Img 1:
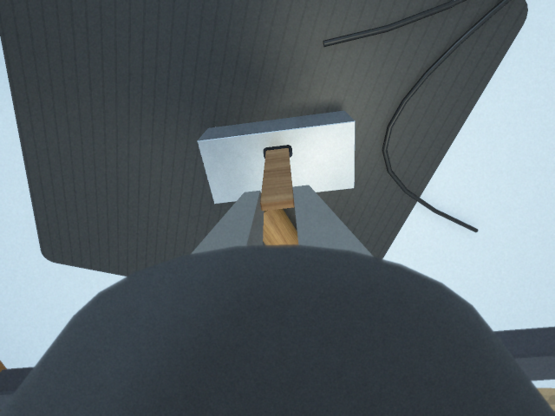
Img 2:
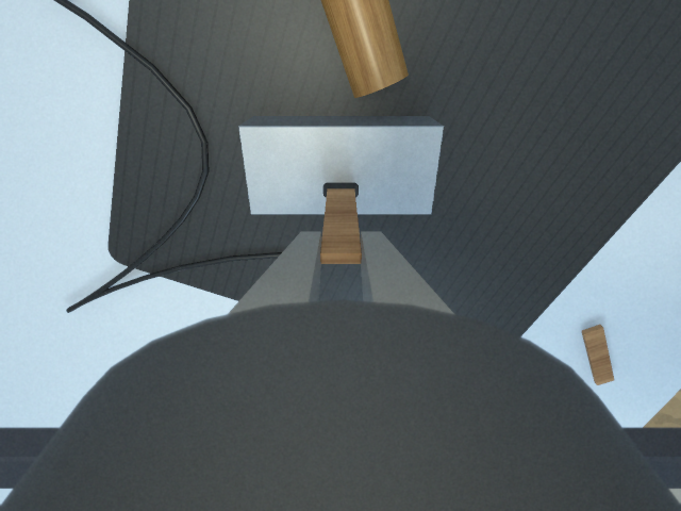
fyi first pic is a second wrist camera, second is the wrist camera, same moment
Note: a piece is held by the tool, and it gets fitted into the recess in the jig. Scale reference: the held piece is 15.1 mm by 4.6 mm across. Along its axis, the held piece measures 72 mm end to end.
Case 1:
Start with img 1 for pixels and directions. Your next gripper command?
It's lined up and straight, so push it straight in.
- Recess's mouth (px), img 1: [277, 152]
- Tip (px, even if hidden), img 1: [277, 152]
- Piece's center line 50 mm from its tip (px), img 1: [277, 184]
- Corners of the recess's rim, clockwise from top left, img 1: [262, 147], [291, 144], [292, 157], [264, 160]
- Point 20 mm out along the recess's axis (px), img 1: [277, 163]
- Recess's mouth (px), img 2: [340, 190]
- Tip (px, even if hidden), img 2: [340, 192]
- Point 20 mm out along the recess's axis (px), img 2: [340, 203]
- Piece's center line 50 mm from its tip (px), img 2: [340, 233]
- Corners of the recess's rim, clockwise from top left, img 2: [322, 182], [358, 182], [358, 198], [323, 198]
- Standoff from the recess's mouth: 1.5 mm
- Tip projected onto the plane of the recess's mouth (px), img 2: [340, 191]
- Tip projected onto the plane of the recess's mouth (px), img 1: [277, 151]
